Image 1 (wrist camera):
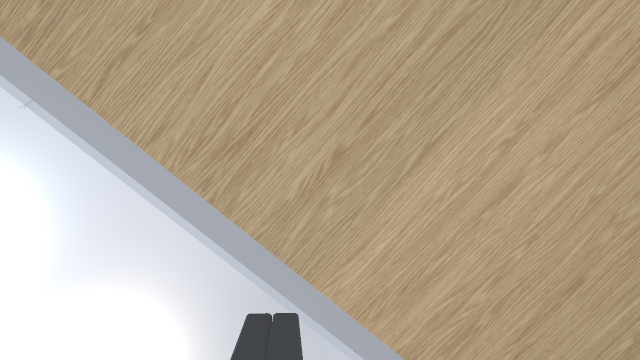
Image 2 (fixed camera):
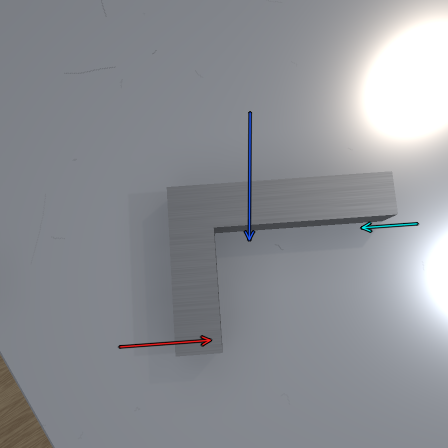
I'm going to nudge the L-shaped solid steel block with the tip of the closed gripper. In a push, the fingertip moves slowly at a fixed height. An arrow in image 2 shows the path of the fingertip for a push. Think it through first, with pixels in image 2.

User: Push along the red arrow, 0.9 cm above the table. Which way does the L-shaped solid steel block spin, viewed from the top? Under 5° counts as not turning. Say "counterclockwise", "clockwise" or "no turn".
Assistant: Center of mass: (251, 233)
Path: (119, 346) to (210, 340)
Looking along the push, its line passes 6.1 cm right of the center of mass.
Pushing on the right turns it counterclockwise.
Answer: counterclockwise
